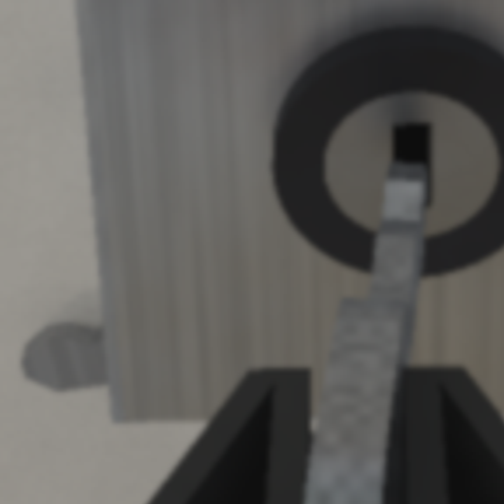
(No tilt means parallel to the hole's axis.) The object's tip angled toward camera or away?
away
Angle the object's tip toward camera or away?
toward
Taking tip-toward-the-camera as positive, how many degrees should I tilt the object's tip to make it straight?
8 degrees
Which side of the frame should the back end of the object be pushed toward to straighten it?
Right
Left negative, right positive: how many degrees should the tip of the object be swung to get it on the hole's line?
-6°
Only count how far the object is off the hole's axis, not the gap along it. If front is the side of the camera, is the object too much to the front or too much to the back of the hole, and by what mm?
Too much to the front, 0.7 mm.
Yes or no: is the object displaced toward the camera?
Yes
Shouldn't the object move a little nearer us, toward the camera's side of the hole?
No
